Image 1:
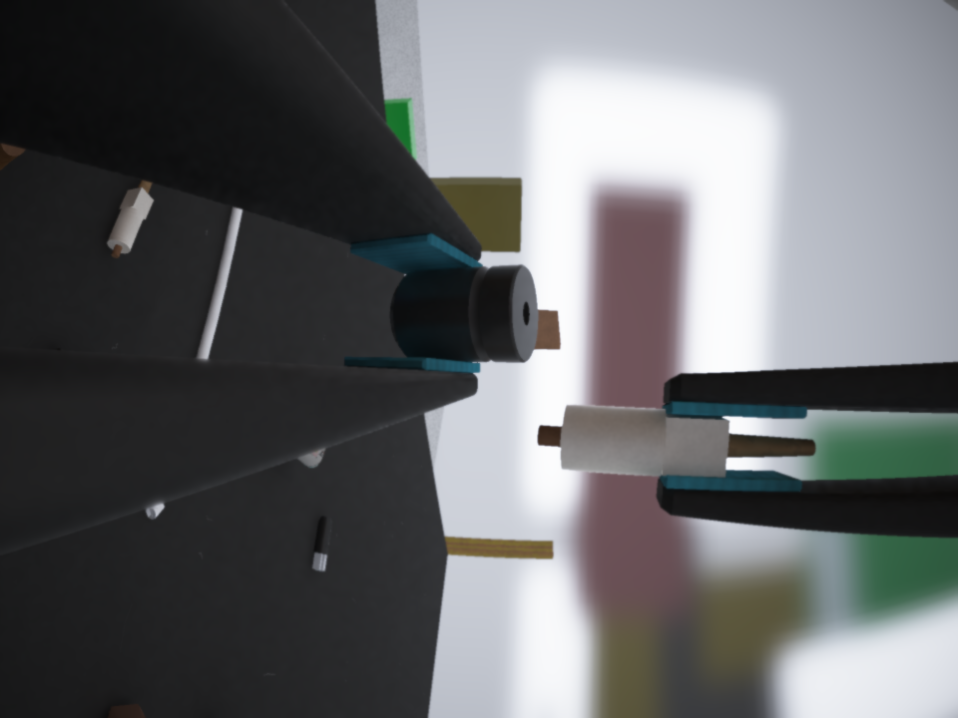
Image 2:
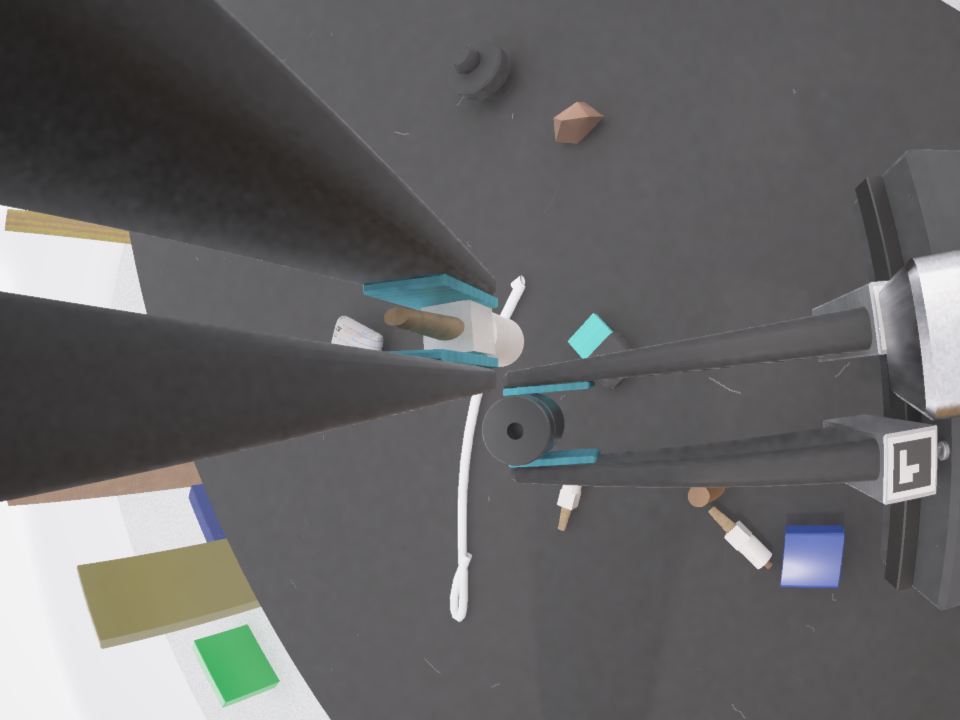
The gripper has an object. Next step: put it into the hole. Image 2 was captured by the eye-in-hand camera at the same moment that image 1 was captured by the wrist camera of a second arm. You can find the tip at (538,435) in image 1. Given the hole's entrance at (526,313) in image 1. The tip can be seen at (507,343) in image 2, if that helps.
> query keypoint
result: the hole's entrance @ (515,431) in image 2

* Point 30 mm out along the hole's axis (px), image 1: (697,313)
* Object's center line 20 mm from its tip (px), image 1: (653,442)
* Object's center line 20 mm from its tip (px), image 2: (473,335)
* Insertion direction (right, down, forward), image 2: [0.32, 0.03, 0.95]
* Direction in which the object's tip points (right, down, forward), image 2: [0.39, 0.05, 0.92]
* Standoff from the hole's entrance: 3.1 mm
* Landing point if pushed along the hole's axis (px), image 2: (510,344)
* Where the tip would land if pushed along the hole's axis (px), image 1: (521,434)

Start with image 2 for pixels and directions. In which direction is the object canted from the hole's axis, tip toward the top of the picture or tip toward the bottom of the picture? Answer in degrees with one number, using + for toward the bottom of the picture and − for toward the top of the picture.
+1

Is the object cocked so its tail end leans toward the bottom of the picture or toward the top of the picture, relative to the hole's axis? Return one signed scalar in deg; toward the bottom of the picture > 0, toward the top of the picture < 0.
-1

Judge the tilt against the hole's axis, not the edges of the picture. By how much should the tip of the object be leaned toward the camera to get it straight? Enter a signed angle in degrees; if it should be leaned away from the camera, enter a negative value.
-4°

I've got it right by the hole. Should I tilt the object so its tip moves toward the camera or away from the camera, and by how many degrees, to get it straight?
Tip away from the camera, 4°

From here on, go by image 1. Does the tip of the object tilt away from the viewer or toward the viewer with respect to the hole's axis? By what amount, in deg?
4° toward

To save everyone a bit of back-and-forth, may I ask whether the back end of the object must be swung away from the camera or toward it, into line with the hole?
Toward
